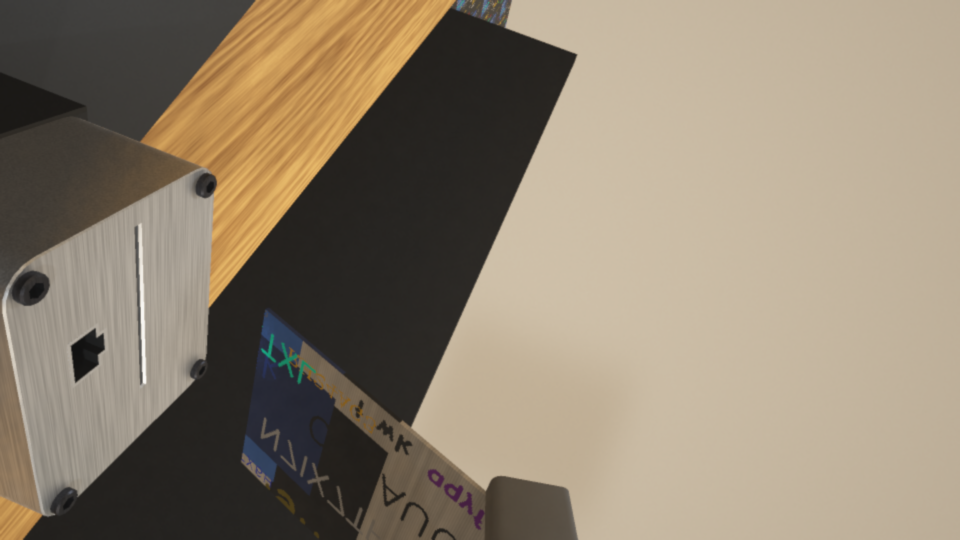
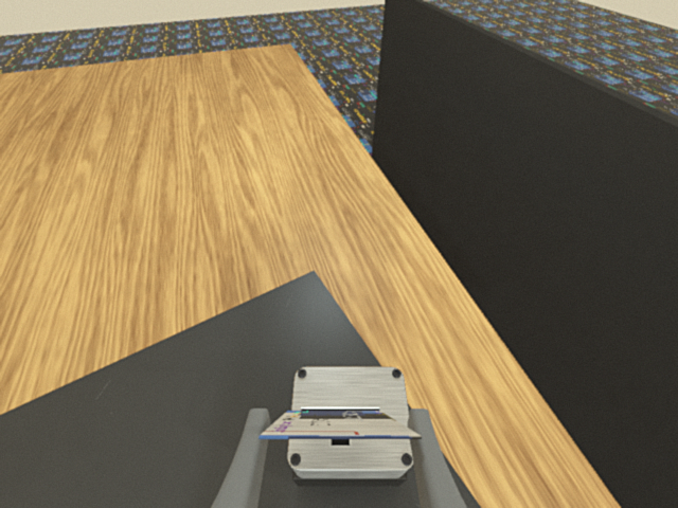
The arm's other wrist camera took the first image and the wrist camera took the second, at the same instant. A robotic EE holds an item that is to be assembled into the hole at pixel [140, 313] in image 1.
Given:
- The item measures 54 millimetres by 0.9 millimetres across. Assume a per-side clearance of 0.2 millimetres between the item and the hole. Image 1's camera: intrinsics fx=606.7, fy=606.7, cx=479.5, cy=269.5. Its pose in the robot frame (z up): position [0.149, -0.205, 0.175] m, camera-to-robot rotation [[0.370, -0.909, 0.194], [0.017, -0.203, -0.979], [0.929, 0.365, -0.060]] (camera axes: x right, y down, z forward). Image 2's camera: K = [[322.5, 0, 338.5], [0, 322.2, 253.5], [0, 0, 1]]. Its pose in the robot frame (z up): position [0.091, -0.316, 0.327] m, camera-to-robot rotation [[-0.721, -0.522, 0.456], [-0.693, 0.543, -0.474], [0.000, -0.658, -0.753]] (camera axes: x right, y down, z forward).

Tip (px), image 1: (253, 392)
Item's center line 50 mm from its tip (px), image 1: (407, 535)
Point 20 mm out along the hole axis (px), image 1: (209, 341)
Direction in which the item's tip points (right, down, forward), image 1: [-0.78, -0.54, 0.33]
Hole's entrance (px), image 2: (340, 409)
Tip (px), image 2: (334, 411)
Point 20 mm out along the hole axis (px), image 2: (340, 400)
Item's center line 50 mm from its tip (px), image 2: (337, 423)
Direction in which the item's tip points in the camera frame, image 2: [-0.04, 0.36, 0.93]
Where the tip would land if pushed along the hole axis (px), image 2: (335, 428)
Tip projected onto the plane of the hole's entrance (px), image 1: (104, 330)
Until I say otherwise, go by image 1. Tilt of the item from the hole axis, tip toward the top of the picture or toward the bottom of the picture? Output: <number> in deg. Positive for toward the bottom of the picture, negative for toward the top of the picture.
-17
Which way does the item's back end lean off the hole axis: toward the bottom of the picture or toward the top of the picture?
Down
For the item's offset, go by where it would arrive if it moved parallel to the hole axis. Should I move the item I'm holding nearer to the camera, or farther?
I should move it farther.
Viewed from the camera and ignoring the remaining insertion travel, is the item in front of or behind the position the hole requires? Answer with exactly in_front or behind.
in_front
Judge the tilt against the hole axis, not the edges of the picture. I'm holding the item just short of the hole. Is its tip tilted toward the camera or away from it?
Away from the camera.
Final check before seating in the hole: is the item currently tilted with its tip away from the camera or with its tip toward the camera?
It is tilted with its tip 12° away from the camera.
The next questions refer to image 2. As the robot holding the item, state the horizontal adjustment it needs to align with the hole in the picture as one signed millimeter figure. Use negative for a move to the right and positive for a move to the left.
-3 mm
